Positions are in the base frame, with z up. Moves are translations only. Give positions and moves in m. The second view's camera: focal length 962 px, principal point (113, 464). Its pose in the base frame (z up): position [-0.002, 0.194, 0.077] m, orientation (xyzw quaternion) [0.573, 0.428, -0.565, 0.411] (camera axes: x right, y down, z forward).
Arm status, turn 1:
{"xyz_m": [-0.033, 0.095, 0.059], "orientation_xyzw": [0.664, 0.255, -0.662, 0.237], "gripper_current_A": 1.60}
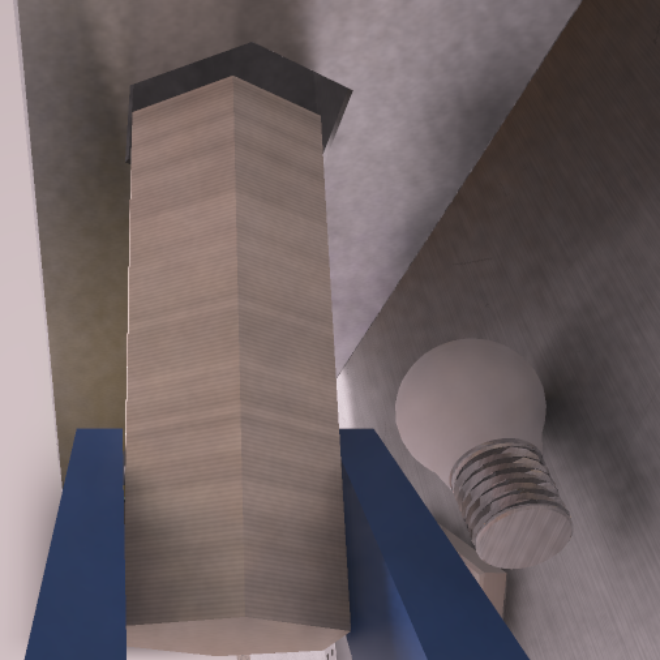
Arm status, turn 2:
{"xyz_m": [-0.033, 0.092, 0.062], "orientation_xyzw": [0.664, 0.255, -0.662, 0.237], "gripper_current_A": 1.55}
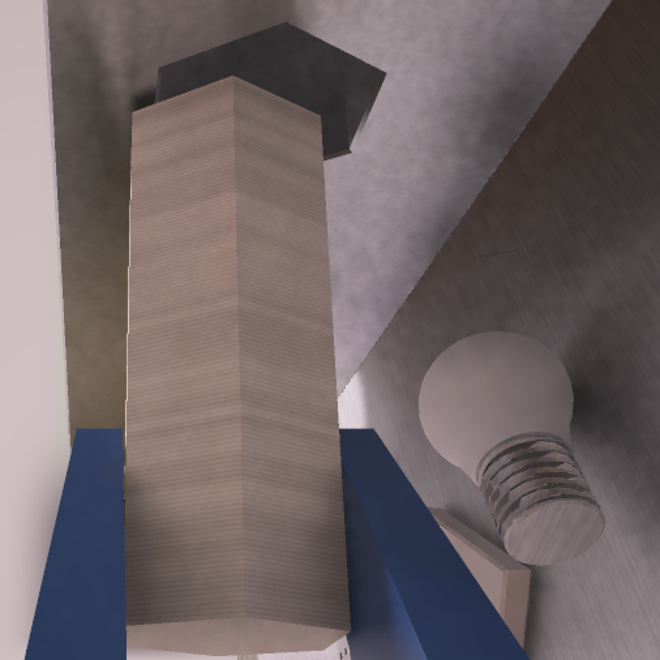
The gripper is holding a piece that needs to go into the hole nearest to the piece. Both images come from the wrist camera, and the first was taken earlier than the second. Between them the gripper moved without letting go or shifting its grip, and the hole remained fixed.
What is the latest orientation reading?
[0.664, 0.255, -0.662, 0.237]
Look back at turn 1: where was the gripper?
[-0.033, 0.095, 0.059]
